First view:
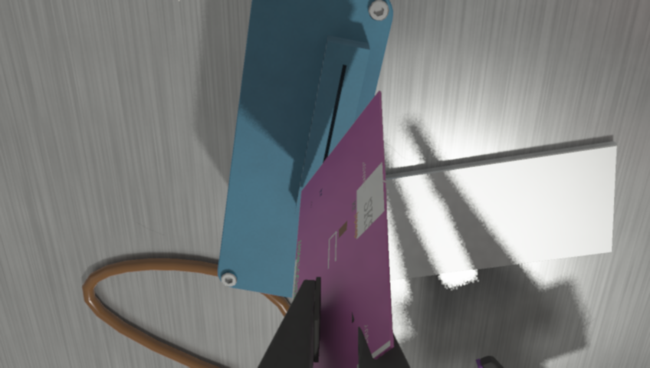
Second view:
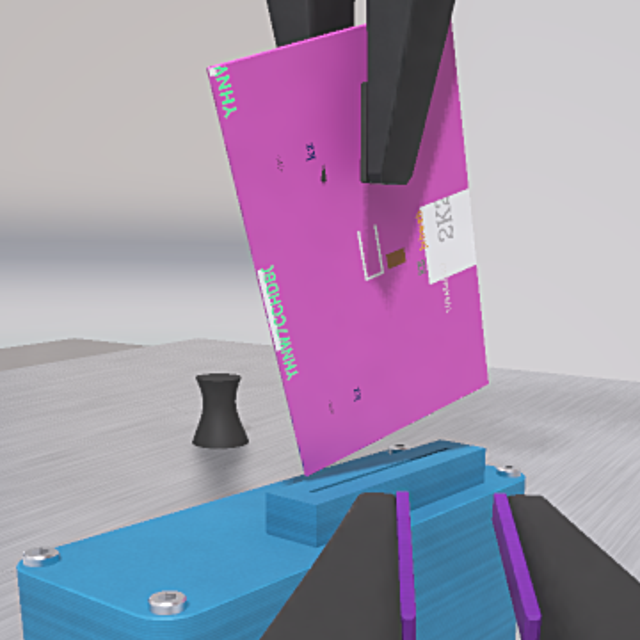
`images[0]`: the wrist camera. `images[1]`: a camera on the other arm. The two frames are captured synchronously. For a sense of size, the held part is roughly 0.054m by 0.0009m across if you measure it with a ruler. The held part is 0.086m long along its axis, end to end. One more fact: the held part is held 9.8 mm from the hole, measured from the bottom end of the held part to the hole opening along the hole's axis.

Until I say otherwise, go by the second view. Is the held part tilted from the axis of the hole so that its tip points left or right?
Right
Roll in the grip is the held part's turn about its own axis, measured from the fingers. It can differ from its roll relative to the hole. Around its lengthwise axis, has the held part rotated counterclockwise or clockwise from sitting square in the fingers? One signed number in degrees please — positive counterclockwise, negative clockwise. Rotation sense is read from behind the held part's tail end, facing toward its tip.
-28
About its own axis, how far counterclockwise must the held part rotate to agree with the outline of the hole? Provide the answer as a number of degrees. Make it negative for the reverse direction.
+18
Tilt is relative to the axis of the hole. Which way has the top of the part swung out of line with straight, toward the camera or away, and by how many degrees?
Toward the camera, 18°
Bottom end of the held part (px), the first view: [337, 145]
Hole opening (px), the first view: [329, 138]
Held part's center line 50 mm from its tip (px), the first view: [334, 267]
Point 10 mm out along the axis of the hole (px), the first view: [329, 149]
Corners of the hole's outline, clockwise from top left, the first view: [342, 67], [346, 67], [318, 202], [314, 202]
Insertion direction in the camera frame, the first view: [0.03, -0.45, 0.89]
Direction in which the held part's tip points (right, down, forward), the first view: [0.04, -0.73, 0.68]
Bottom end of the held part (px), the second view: [401, 428]
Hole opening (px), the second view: [386, 468]
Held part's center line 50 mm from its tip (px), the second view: [367, 221]
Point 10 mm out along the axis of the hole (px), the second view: [387, 427]
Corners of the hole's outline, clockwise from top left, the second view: [310, 490], [445, 448], [449, 449], [315, 491]
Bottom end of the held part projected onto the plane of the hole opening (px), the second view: [400, 468]
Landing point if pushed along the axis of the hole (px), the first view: [337, 134]
